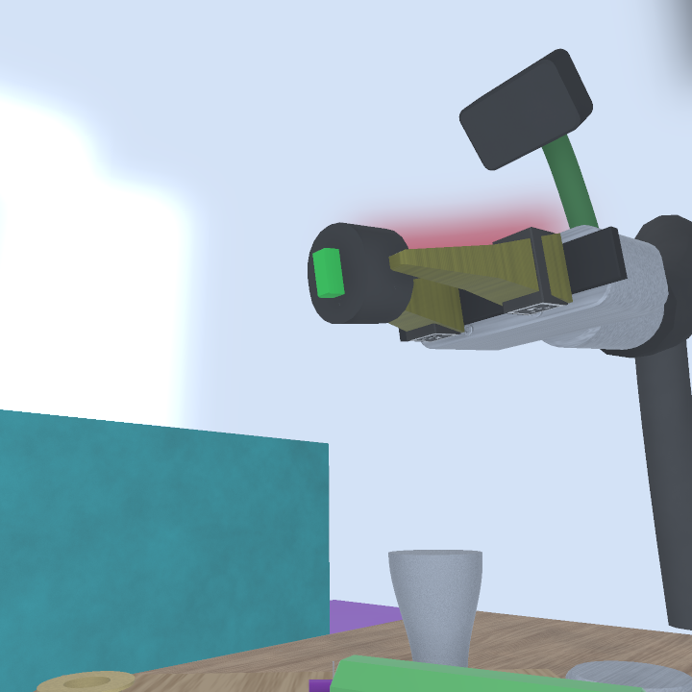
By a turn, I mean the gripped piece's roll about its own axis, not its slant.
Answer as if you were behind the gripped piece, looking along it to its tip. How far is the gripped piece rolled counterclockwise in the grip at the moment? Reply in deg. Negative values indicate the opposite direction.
2
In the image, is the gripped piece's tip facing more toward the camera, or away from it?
toward
